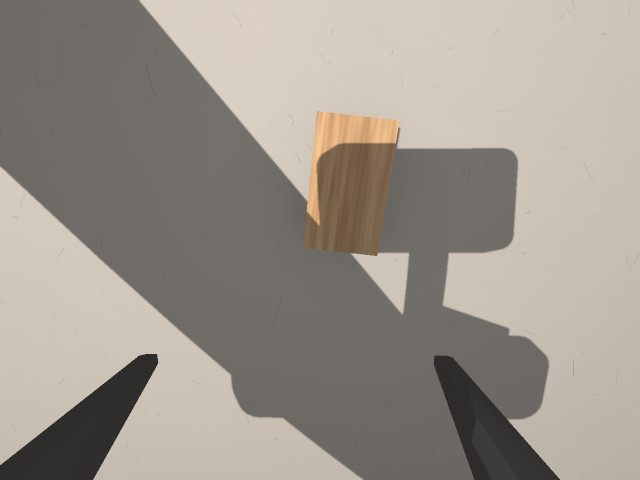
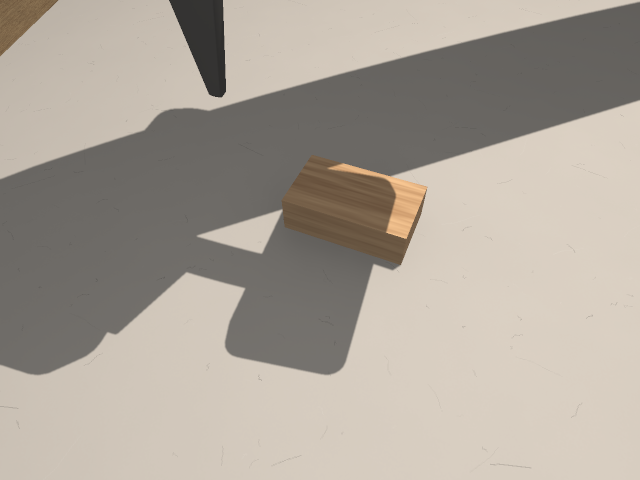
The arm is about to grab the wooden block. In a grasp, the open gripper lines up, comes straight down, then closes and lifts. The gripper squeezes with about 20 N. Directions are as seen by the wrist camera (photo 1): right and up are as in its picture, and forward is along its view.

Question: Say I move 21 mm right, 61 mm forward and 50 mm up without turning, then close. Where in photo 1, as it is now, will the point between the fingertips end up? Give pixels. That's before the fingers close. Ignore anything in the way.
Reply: [348, 211]

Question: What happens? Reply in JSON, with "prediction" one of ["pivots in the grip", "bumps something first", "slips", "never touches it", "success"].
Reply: {"prediction": "success"}

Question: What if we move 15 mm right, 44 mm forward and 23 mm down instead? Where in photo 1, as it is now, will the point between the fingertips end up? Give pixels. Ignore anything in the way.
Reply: [337, 382]

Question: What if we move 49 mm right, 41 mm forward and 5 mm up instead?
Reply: [419, 315]
